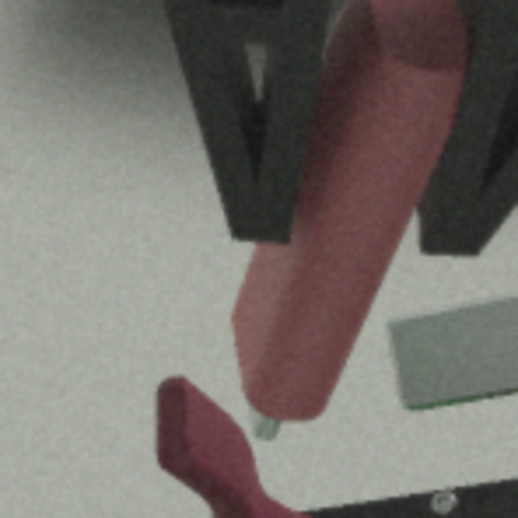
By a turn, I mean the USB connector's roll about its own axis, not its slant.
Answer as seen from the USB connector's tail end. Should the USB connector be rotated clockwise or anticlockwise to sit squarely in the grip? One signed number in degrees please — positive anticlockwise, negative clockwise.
-9
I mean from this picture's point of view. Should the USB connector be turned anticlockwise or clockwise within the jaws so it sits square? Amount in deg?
9 deg clockwise
